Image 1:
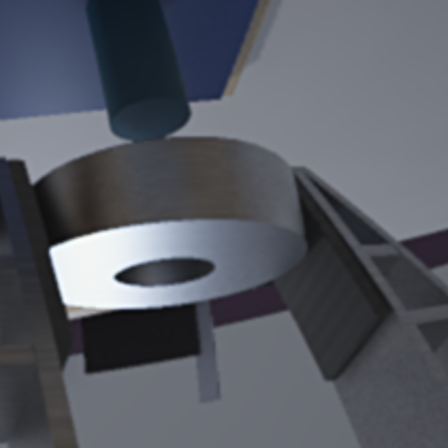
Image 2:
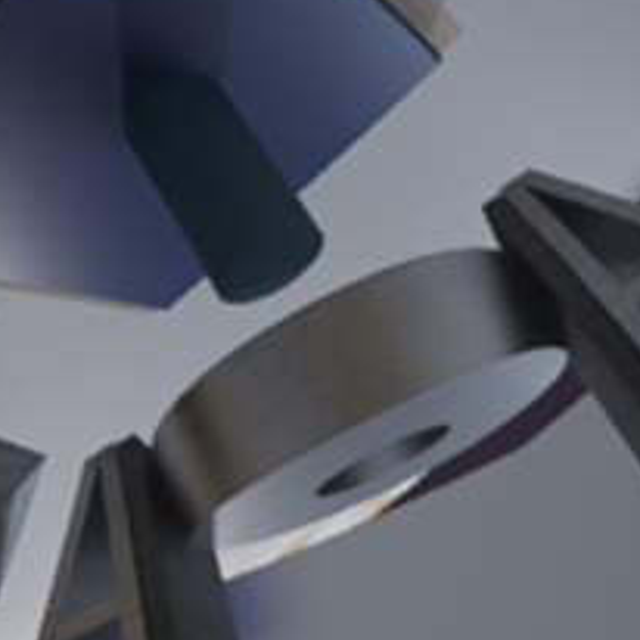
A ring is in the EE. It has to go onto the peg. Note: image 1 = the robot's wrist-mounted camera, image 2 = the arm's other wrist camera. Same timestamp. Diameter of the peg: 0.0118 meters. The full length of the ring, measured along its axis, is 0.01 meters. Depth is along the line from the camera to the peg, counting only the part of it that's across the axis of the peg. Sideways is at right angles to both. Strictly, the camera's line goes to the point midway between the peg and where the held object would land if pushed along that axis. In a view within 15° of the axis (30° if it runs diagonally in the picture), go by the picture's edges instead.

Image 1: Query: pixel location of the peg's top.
(150,121)
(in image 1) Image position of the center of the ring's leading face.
(157,204)
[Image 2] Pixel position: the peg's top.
(271,267)
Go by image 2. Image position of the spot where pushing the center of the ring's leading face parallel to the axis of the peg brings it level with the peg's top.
(285,276)
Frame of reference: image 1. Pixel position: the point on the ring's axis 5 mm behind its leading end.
(161,239)
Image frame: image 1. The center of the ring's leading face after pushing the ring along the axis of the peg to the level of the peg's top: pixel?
(144,133)
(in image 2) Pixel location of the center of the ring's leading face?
(339,368)
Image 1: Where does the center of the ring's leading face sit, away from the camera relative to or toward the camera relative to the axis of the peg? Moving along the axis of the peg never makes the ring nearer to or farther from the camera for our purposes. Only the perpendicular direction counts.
Away
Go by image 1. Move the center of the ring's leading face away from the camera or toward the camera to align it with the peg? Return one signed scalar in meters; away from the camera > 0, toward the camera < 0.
-0.0033
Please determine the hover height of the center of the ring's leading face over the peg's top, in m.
0.0108 m
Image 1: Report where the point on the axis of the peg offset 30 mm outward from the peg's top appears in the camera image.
(186,340)
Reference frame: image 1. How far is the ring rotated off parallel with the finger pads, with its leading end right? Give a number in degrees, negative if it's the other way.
3
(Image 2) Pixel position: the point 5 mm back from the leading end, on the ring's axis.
(362,416)
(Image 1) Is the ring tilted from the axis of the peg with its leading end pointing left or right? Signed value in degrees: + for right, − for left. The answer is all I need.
3
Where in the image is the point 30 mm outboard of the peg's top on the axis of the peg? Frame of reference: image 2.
(428,555)
